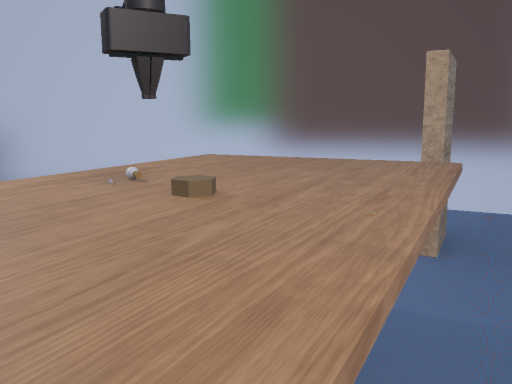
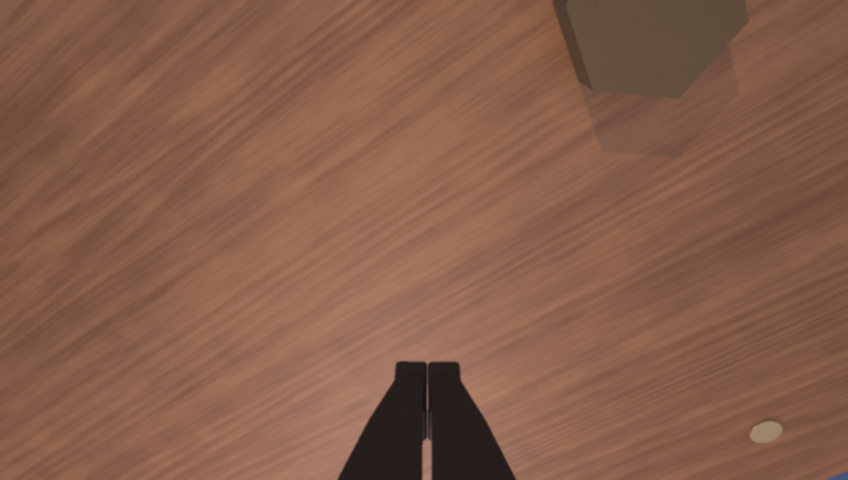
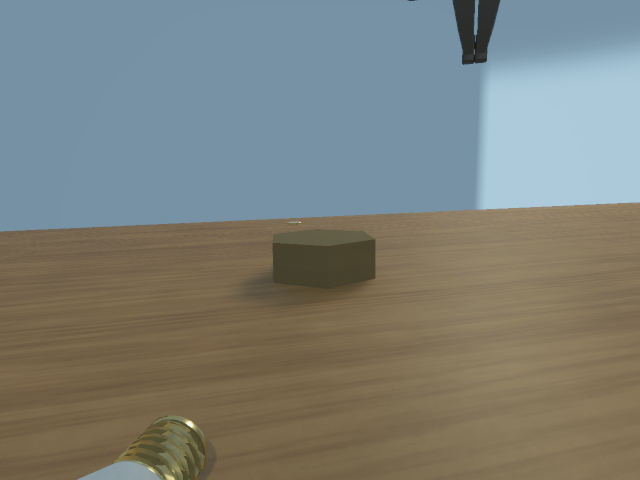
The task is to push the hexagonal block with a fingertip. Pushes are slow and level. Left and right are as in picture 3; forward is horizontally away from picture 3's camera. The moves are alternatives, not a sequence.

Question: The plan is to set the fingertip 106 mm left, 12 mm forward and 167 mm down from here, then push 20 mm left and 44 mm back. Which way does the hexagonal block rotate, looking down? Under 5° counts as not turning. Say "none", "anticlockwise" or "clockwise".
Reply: none

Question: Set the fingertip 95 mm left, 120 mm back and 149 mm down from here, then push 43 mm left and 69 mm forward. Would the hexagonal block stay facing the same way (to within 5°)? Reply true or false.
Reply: true

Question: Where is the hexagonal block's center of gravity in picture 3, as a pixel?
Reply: [321, 255]

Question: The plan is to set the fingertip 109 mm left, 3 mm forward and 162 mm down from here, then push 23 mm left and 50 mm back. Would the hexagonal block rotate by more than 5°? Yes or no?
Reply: No

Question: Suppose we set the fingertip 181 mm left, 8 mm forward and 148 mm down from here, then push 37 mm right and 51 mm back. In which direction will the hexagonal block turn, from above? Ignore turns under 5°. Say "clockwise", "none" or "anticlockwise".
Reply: none

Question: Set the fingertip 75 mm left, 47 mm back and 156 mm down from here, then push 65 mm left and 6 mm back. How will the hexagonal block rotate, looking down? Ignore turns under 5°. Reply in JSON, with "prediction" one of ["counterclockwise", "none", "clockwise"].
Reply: {"prediction": "none"}
